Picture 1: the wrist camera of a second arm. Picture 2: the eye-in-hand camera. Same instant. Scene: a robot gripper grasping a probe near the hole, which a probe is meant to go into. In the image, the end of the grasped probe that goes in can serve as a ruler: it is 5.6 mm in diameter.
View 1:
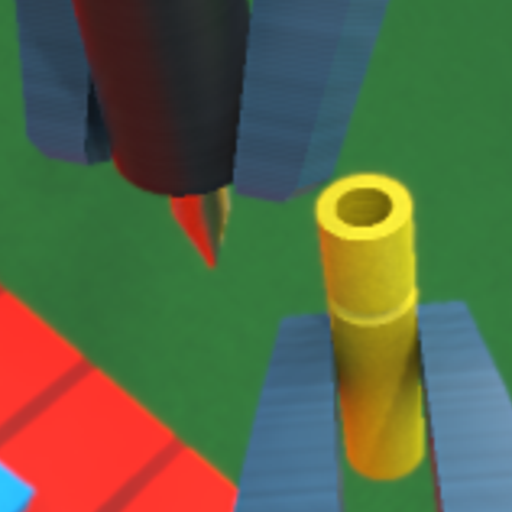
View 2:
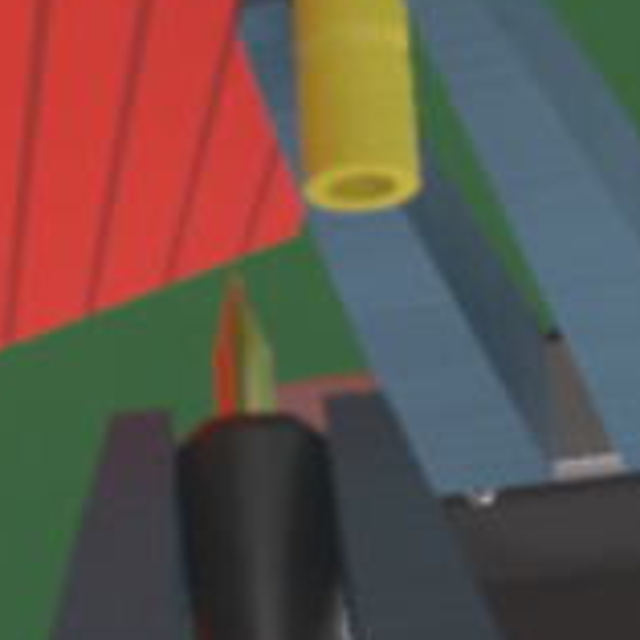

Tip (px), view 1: [212, 264]
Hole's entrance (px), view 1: [363, 207]
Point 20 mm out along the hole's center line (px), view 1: [350, 50]
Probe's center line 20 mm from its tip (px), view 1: [183, 112]
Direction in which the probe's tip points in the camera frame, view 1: [0.07, 0.62, 0.78]
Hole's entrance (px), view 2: [361, 188]
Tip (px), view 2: [236, 275]
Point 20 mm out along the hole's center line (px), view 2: [376, 410]
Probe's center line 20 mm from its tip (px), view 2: [254, 481]
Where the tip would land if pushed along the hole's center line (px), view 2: [235, 251]
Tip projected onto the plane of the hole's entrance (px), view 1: [216, 280]

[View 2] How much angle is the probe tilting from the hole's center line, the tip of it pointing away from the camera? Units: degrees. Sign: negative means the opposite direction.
-2.2

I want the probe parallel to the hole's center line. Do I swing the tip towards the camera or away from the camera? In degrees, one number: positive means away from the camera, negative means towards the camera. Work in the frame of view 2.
2.2

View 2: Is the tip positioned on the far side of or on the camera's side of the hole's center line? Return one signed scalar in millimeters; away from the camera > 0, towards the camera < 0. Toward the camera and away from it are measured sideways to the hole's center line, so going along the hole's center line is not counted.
13.4

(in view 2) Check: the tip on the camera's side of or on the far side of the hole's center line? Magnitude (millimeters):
13.4 mm to the far side

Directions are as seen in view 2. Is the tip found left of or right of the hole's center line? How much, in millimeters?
11.7 mm left

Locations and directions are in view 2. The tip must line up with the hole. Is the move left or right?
Right

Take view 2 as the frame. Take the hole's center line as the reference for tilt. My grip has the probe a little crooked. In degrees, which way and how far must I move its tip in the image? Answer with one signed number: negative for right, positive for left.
-2.1°

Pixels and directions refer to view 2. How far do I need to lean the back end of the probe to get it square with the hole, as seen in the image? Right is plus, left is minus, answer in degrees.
-2.1°
